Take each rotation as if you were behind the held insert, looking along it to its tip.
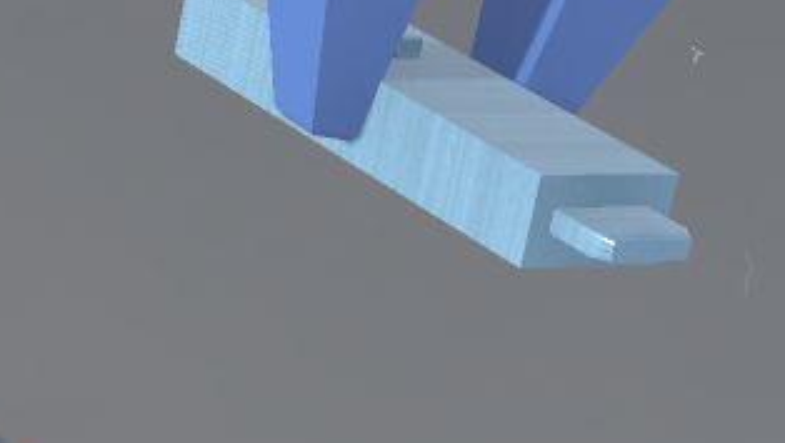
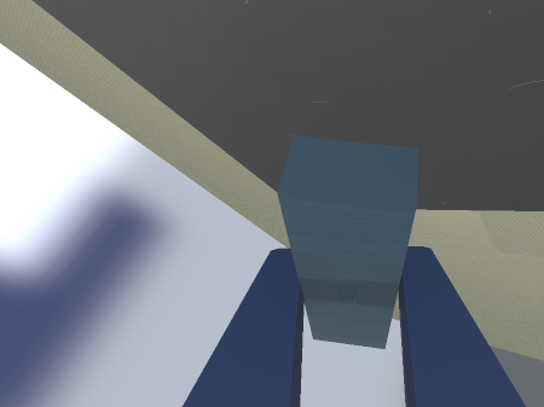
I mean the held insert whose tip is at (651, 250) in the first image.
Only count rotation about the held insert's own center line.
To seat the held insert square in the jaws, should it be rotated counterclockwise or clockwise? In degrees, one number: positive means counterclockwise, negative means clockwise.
8.1
